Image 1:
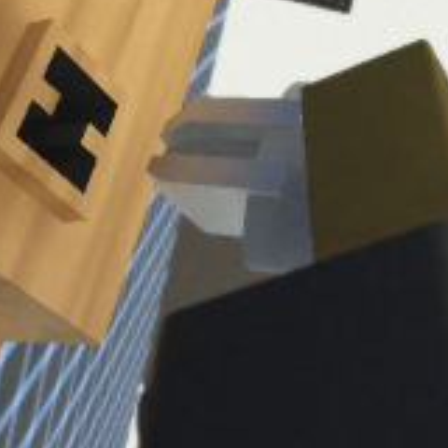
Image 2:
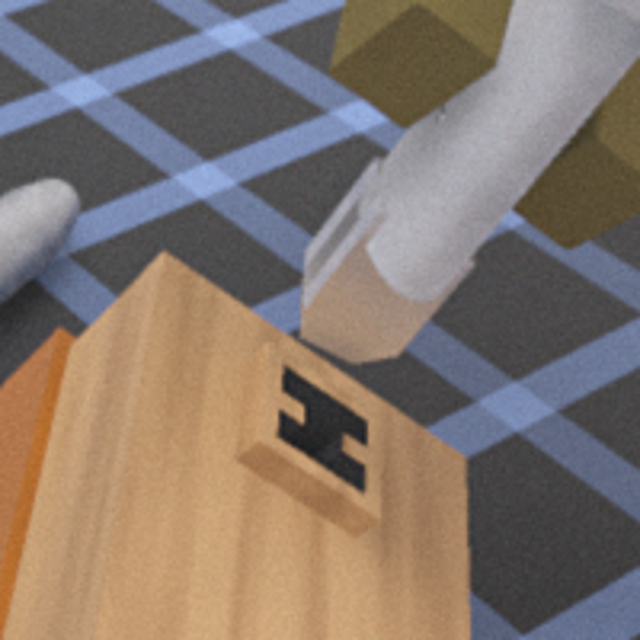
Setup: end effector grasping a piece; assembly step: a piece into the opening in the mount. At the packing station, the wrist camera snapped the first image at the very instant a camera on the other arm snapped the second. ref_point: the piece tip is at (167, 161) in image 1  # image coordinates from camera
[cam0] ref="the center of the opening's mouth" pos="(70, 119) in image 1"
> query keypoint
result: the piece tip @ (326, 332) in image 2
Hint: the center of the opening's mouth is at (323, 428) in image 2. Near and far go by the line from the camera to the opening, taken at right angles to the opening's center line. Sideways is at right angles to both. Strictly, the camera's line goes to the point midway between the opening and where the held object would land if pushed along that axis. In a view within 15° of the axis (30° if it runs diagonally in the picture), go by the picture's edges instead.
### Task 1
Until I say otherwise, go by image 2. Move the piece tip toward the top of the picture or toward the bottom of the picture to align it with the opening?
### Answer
down
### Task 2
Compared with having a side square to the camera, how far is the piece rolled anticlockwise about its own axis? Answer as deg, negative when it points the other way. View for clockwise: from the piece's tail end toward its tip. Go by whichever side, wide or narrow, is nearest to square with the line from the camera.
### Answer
+21
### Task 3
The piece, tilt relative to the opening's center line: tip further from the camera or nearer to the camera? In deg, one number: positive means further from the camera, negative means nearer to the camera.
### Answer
0
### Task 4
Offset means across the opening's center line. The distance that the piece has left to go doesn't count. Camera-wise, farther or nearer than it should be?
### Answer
Nearer
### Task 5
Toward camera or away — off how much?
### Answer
1.8 mm toward the camera.
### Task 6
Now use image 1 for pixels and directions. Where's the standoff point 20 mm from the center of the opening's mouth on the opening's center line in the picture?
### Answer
(255, 96)
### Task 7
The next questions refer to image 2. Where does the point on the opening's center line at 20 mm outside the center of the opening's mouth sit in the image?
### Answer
(490, 291)
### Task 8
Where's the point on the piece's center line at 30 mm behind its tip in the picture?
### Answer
(552, 48)
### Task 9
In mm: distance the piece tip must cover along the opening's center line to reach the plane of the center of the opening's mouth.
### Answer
7.4 mm
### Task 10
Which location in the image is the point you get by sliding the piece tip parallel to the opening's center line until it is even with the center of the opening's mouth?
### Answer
(269, 382)
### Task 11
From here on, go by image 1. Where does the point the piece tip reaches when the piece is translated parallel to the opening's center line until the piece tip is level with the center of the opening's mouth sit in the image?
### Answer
(105, 166)
